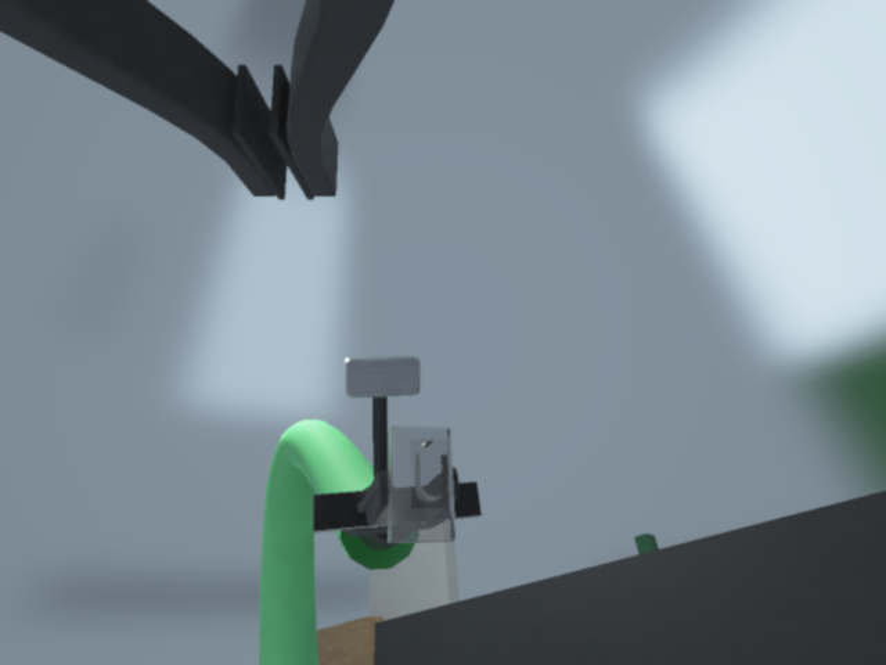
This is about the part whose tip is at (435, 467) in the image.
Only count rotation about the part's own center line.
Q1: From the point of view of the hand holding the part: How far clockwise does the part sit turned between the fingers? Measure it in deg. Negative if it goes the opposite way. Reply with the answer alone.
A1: -5
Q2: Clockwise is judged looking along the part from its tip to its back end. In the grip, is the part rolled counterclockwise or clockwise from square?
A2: clockwise
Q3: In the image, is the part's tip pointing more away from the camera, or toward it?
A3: toward
